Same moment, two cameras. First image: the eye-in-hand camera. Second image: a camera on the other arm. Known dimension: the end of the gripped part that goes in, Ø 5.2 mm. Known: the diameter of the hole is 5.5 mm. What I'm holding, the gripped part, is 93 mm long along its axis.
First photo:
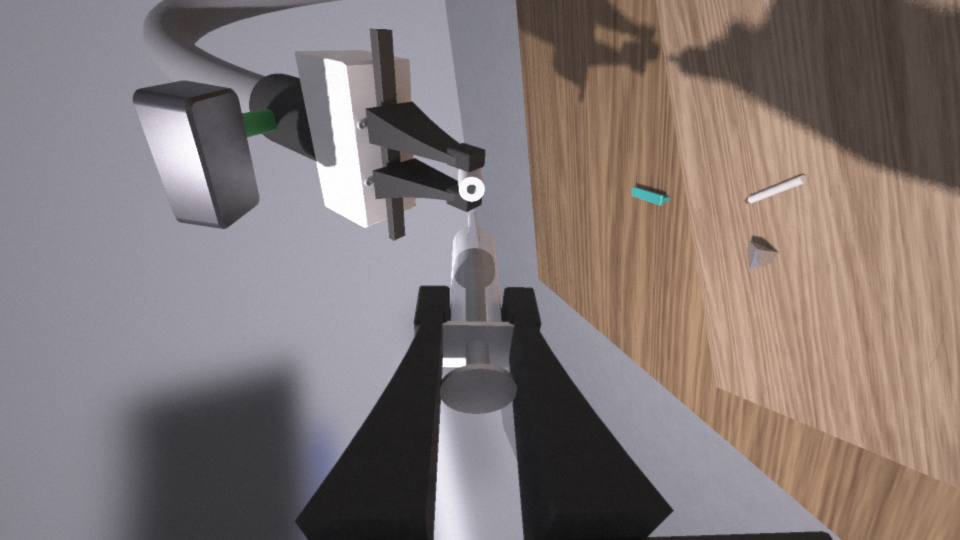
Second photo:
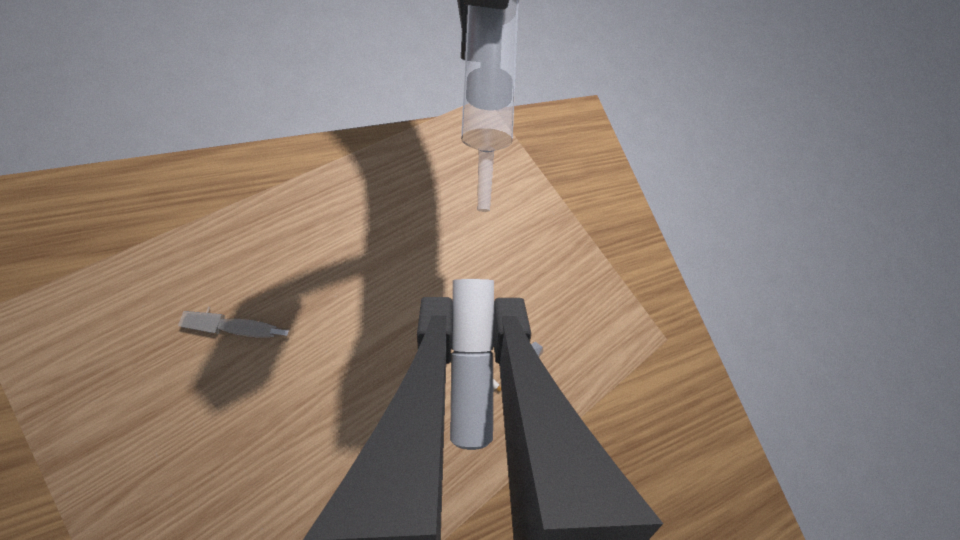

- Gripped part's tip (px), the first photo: [472, 215]
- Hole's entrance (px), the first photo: [471, 189]
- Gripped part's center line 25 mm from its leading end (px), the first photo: [473, 245]
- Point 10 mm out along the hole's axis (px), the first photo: [472, 197]
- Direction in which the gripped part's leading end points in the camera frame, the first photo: [-0.04, -0.61, 0.79]
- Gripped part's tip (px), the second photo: [483, 210]
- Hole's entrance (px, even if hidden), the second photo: [473, 280]
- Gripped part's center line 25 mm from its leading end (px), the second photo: [487, 135]
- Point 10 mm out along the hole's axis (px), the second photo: [473, 249]
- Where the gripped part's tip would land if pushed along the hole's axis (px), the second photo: [482, 280]
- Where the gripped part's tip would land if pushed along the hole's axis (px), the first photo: [471, 195]
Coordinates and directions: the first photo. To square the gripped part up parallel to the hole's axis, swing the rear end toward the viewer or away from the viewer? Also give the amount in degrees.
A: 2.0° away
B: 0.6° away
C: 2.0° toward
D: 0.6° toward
C
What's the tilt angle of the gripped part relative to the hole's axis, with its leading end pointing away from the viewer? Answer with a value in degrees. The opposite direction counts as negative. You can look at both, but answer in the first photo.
-2.0
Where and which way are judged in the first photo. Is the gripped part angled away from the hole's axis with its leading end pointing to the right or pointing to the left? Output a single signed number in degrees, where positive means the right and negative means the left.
1.5
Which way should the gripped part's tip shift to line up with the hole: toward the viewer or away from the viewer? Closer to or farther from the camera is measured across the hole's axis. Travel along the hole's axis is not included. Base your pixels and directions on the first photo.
Toward
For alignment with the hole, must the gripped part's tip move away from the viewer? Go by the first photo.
No
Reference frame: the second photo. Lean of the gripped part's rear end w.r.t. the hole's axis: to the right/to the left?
Right
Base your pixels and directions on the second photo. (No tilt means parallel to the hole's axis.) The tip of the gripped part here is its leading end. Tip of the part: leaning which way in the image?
Left
